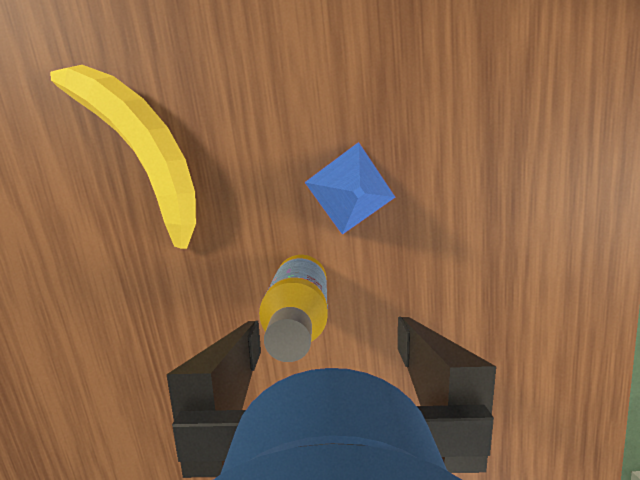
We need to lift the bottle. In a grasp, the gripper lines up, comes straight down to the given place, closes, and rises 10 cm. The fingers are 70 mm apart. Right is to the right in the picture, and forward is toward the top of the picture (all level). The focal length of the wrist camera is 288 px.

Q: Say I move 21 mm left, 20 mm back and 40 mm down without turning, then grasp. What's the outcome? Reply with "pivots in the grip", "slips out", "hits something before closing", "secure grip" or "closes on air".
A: secure grip
